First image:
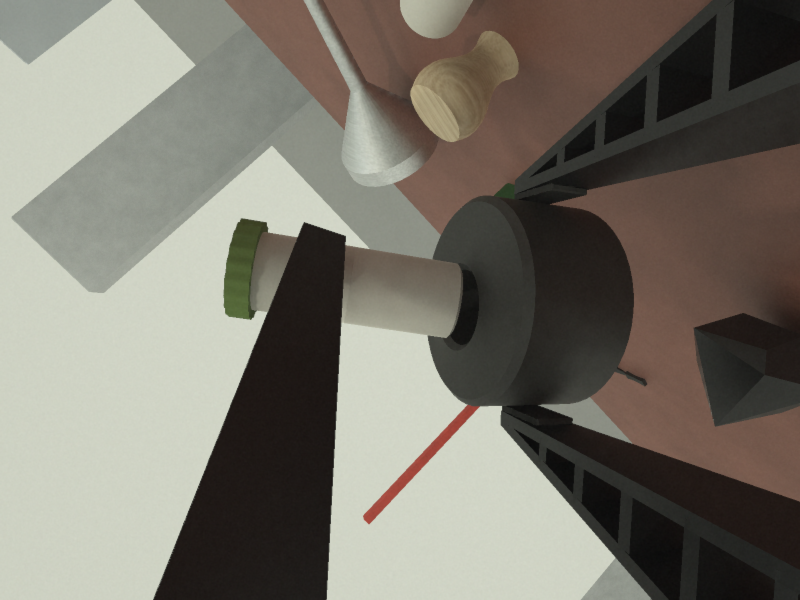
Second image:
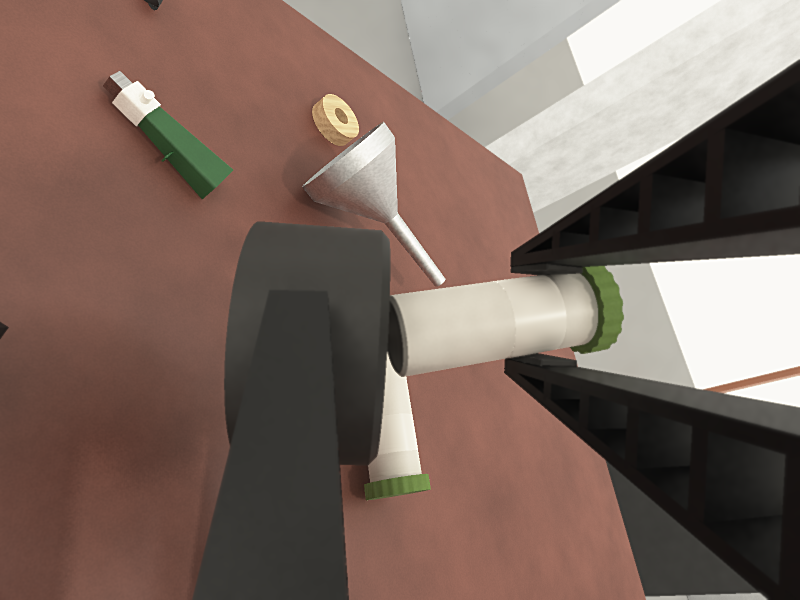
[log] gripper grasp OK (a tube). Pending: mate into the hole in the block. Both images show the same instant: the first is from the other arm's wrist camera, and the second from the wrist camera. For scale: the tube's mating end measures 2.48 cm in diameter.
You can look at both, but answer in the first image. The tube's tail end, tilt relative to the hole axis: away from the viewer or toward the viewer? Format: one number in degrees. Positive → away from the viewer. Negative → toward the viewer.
15
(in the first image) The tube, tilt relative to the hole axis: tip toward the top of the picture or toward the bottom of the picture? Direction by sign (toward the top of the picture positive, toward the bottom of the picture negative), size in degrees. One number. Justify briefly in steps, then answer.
Tip at (453, 301)
50 mm back along its center line: (300, 277)
If it were straight, that would be at (301, 292)
The difference has a component of 15.6 px toward the top of the picture
At about 3.28 px/mm, that's 15.6 / 3.28 = 4.8 mm
Its tail end leans asin(4.8 / 50) = 6° that way, so its tip points toward the bottom of the picture
Final answer: -6
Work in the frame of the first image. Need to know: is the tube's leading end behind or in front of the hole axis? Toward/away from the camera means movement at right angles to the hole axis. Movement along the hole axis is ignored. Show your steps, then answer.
The first image: tip at (453, 301), hole at (456, 306)
The second image: tip at (392, 336), hole at (382, 323)
Let g be the gap along the axis, d the offset away from the first image's camera, and s the offset downward in the first image
s ≈ -1.9 mm
In the first image it looks 1.2 mm out along the axis: 0.88 g + 0.47 d = 1.2
In the second image it looks 3.8 mm across the axis (down is positive): -0.93 d - 0.36 s = 3.8
Solving: g = 3.2 mm, d = -3.4 mm
Final answer: In front
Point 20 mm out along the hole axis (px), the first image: (401, 303)
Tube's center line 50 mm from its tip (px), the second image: (540, 313)
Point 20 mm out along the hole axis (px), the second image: (449, 327)
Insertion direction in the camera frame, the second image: [-0.99, -0.06, -0.09]
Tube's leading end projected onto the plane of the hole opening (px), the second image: (382, 336)
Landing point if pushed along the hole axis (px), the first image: (461, 301)
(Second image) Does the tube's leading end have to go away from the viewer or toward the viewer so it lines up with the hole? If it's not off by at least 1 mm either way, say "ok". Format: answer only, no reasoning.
ok
